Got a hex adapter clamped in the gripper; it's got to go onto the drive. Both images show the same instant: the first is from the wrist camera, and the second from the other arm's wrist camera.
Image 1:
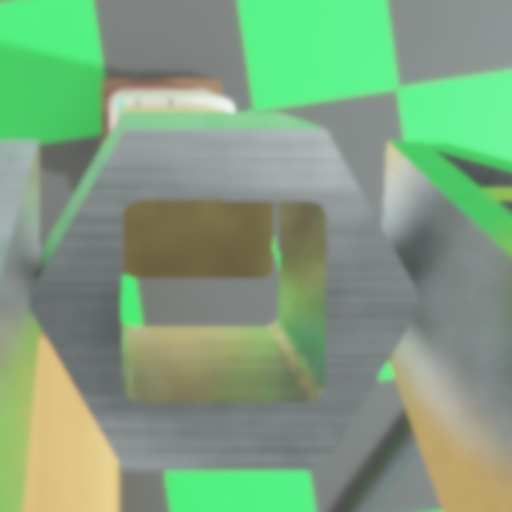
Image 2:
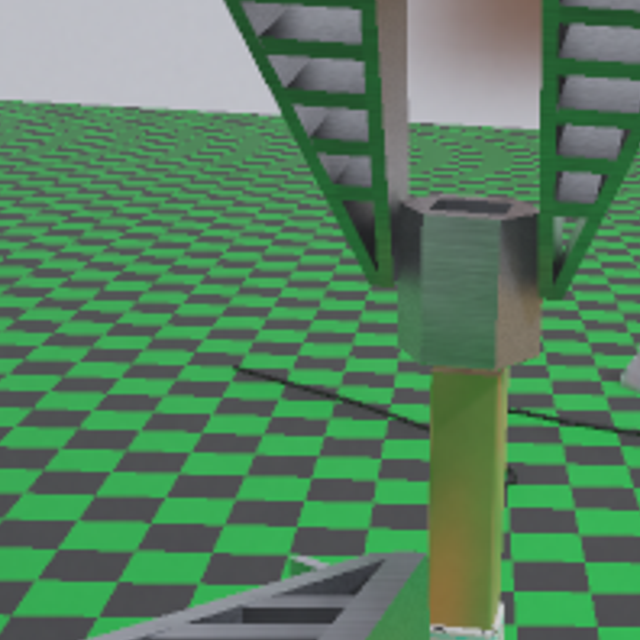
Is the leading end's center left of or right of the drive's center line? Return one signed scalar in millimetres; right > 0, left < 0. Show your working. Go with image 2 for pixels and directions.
Leading end at (468, 352), drive at (470, 364)
Gap along the axis ≈ 3.2 mm
Pushed straight on, it lands at (467, 369)
Its miss has a component of 3.2 px left
Scale that way ≈ 5.55 px/mm
Offset = 3.2 / 5.55 = 0.6 mm
Answer: -0.6
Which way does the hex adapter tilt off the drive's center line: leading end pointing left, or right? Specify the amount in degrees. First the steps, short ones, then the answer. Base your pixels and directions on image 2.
Leading end at (468, 352)
20 mm back along its center line: (471, 239)
If it were straight, that would be at (471, 239)
The difference has a component of 0.0 px left
At about 5.8 px/mm, that's 0.0 / 5.8 = 0.0 mm
Its tail end leans asin(0.0 / 20) = 0° that way
Answer: 0 deg
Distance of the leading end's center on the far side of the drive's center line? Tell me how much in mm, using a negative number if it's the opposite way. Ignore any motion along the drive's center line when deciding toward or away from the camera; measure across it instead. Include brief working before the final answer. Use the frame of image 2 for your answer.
Leading end at (468, 352), drive at (470, 364)
Gap along the axis ≈ 3.2 mm
Pushed straight on, it lands at (467, 369)
Its miss has a component of 4.9 px closer to the camera
Scale that way ≈ 1.5 px/mm
Offset = 4.9 / 1.5 = 3.3 mm
Answer: -3.3
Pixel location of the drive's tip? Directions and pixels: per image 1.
(198, 203)
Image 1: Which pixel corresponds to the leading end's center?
(199, 247)
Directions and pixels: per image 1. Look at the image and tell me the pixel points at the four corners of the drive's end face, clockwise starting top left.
(123, 128), (274, 128), (272, 278), (123, 277)
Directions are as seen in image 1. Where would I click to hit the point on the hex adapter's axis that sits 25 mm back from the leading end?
(223, 299)
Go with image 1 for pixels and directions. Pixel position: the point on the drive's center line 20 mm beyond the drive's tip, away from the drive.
(215, 232)
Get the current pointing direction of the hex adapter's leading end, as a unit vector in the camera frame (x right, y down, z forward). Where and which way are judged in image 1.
[0.01, -0.06, 1.00]
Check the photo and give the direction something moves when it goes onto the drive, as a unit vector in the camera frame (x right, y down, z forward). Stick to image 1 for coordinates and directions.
[0.01, -0.06, 1.00]
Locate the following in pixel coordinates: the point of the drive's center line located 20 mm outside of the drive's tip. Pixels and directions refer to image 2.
(474, 254)
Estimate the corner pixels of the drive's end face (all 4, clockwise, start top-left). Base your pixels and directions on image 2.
(442, 353), (510, 358), (500, 377), (429, 371)
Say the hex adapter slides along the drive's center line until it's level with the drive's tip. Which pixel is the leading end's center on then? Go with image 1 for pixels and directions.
(197, 242)
